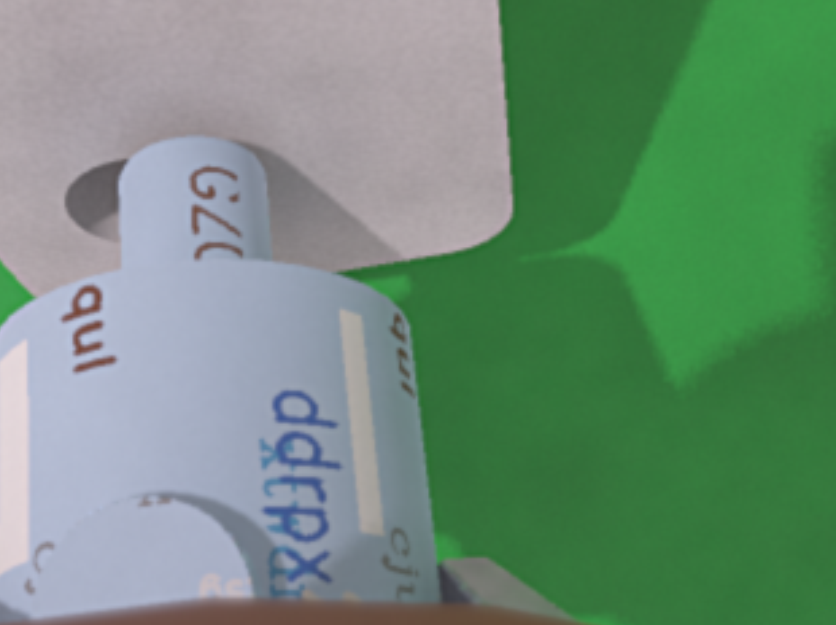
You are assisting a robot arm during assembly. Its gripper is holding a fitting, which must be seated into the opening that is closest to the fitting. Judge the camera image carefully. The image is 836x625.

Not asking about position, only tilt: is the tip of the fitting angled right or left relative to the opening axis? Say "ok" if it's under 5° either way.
ok
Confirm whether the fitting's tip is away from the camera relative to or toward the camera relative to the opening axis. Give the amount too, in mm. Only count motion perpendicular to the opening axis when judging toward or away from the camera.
toward, 9.1 mm
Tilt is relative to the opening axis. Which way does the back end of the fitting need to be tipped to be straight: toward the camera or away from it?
The back end needs to be tipped toward the camera.
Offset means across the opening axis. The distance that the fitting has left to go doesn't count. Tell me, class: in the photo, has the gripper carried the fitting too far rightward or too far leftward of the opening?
It has carried it too far rightward.
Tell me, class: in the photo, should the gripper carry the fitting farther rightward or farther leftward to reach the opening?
It should carry it farther leftward.
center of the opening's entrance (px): [143, 204]
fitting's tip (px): [192, 176]
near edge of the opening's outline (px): [140, 158]
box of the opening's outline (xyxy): [64, 158, 221, 245]
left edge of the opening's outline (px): [65, 205]
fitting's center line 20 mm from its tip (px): [201, 337]
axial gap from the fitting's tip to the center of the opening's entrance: 2.4 mm
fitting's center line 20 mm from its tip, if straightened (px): [199, 334]
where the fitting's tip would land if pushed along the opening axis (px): [191, 158]
